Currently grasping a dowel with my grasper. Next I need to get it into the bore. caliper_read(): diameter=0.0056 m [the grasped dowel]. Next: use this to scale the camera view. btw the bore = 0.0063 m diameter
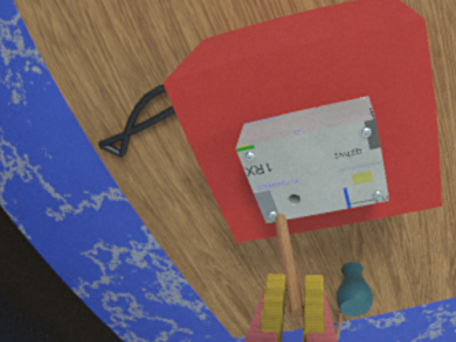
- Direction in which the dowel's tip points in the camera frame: [-0.14, -0.47, 0.87]
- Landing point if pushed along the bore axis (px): (281, 202)
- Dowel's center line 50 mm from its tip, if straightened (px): (272, 297)

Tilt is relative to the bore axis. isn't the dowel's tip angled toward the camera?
no
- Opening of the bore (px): (294, 199)
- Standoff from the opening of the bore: 12.5 mm

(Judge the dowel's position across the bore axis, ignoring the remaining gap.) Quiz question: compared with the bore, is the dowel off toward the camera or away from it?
Away from it

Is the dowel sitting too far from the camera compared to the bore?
Yes
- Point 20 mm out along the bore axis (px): (292, 225)

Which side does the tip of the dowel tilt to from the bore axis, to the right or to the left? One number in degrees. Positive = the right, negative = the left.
-9

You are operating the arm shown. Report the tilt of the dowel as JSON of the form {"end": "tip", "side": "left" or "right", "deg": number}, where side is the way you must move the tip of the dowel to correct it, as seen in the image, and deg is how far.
{"end": "tip", "side": "right", "deg": 9}
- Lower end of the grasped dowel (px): (280, 218)
